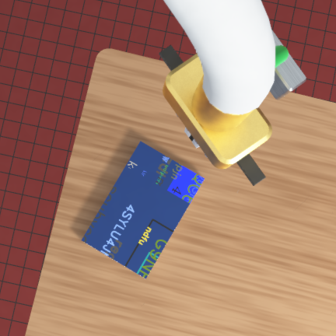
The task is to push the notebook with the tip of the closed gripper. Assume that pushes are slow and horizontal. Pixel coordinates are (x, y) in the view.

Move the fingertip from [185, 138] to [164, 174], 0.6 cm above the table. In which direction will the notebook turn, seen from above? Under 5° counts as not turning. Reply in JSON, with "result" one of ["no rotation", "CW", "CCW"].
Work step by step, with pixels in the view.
In the view, it goes mostly down.
The center of mass is at [142, 209].
The push's line passes through the center of mass.
Pushing down, through the center of mass, slides it with almost no turn.
Answer: {"result": "no rotation"}
